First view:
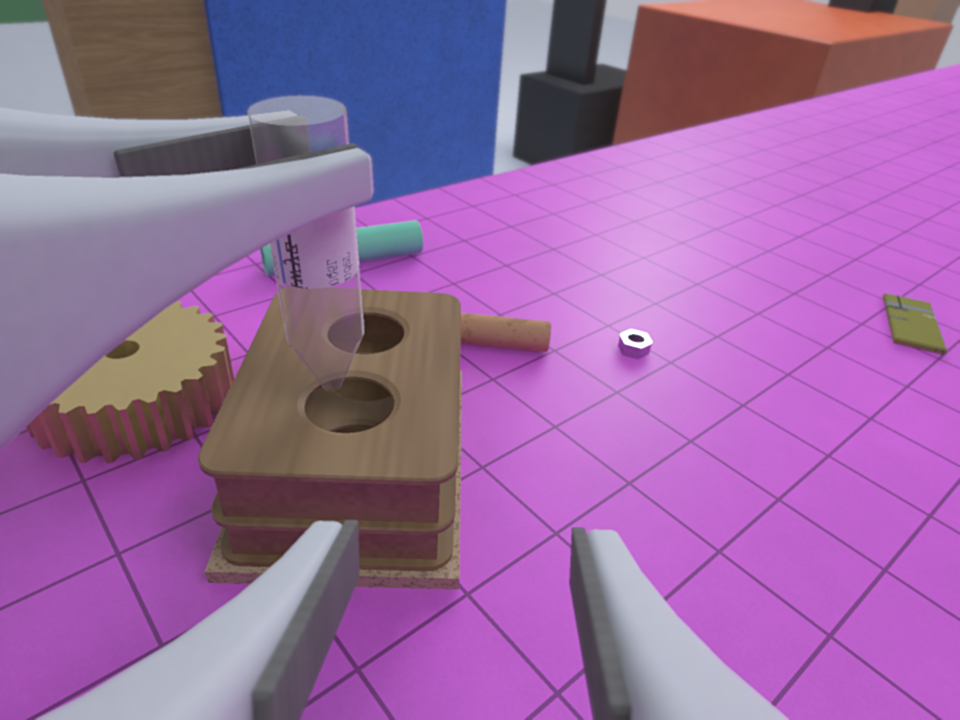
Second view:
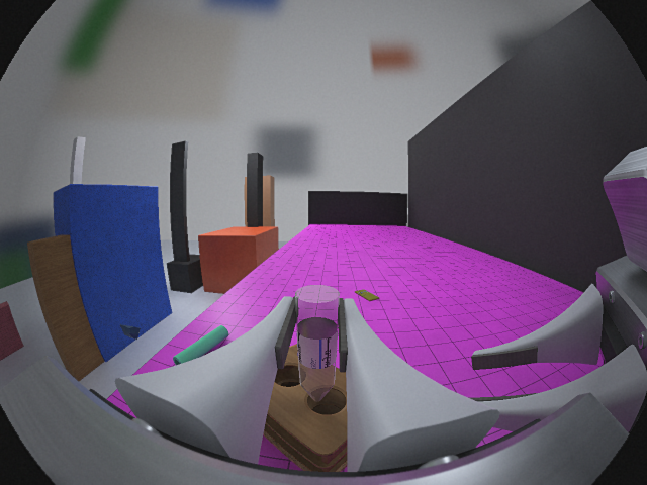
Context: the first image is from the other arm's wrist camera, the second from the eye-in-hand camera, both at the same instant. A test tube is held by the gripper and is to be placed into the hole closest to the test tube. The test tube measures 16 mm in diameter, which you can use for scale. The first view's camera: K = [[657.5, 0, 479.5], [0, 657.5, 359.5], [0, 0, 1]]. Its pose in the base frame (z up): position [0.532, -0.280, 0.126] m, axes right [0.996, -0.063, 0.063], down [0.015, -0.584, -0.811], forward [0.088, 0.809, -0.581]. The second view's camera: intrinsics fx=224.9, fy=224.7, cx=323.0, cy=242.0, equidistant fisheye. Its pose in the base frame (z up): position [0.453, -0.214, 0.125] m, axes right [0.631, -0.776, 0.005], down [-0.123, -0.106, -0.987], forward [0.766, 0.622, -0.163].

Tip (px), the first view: (332, 385)
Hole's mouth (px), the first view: (349, 400)
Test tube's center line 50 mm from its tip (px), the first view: (304, 167)
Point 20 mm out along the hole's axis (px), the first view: (344, 324)
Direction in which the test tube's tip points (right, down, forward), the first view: [-0.04, 0.79, 0.61]
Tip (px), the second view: (317, 398)
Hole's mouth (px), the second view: (326, 399)
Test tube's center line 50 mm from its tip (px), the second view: (317, 316)
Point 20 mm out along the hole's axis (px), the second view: (327, 372)
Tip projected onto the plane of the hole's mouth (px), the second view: (317, 401)
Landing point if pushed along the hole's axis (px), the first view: (332, 392)

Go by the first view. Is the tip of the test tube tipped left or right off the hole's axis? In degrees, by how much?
Right, 2°

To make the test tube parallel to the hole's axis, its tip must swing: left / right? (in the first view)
Left

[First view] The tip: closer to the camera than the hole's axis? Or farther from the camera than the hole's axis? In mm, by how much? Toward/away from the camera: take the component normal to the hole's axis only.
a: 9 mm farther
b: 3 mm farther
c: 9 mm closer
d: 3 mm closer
b

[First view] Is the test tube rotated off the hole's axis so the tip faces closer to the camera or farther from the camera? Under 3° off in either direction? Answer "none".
none

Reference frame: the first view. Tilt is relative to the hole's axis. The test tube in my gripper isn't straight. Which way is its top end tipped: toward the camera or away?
Toward the camera.
